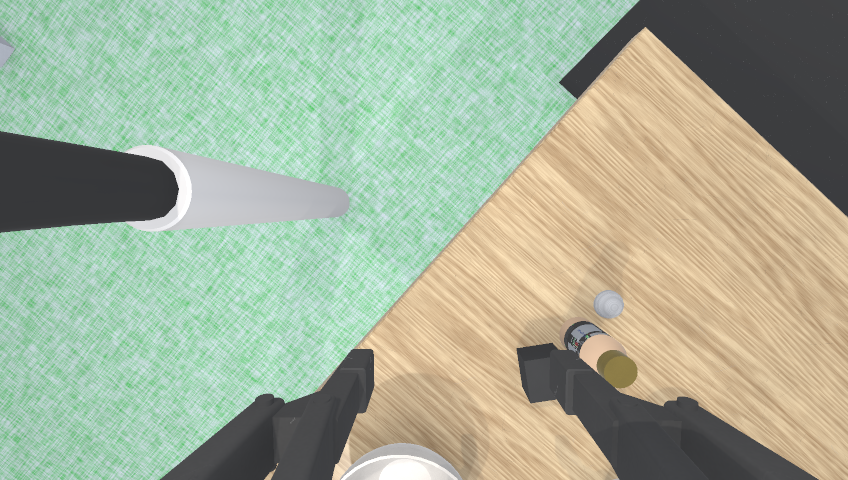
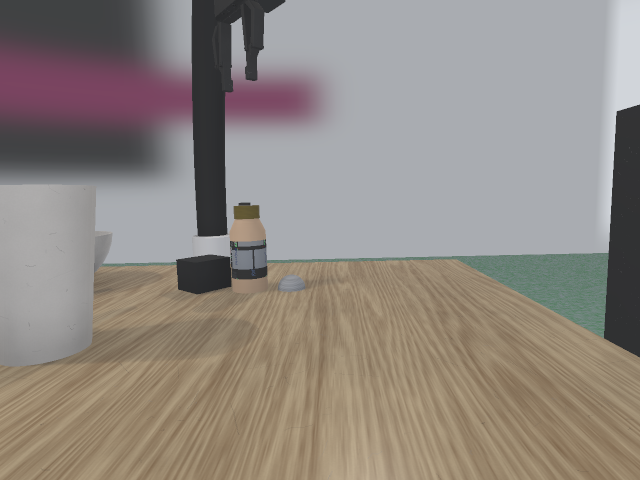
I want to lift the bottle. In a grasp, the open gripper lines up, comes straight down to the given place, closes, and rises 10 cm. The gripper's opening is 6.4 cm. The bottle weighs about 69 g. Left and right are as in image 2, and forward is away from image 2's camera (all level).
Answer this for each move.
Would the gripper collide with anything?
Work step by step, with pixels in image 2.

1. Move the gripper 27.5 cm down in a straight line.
Path of the gripper's tip: [239, 85] to [248, 271]
Height above the table: 26.4 cm to -1.1 cm
After 26.5 cm, a finger hits the table at [239, 260].
Answer: Yes
